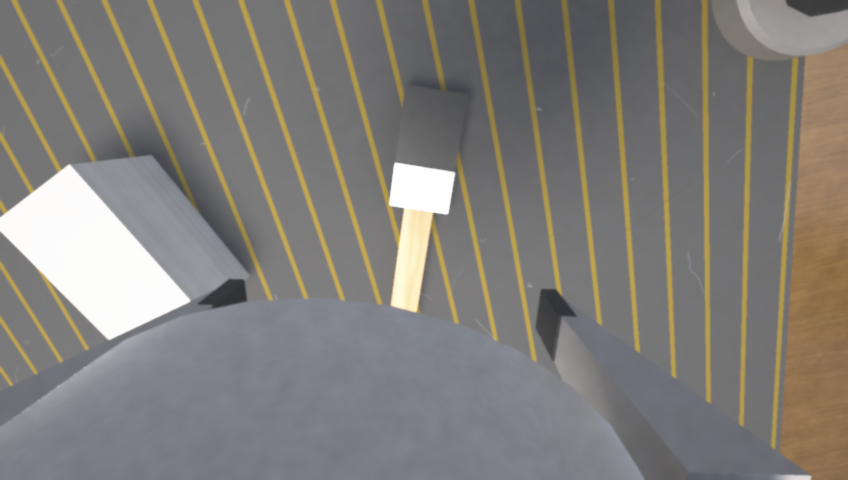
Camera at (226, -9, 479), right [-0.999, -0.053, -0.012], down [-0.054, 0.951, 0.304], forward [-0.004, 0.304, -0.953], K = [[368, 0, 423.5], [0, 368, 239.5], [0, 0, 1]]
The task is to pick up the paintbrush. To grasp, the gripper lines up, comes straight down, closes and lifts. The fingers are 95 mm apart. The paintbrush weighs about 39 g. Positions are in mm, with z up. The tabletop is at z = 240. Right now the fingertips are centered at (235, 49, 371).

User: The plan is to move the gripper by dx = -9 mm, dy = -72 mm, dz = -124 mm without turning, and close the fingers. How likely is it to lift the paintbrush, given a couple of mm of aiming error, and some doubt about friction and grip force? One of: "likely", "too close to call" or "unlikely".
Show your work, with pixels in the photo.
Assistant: Open fingertips: (350, 94) and (511, 99)
Their height above the table: 7 mm
Way in: clear.
The fingers overlap it by 5 mm from their tips.
Width at the pads: 37 mm
Once gripped, the pads press on it head-on.
Weight: about 39 g
Center of mass: (417, 218), 75 mm horizontally from the middle of where it's gripped
The pads can hold that.
Answer: likely

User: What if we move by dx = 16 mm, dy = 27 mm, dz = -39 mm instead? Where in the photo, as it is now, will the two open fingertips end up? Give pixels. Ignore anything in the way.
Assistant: (257, 311) and (468, 318)

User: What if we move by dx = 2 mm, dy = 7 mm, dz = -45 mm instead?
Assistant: (291, 267) and (502, 273)

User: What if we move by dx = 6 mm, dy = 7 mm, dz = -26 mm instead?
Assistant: (264, 285) and (501, 293)

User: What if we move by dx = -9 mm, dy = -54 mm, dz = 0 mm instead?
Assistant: (262, 128) and (597, 138)
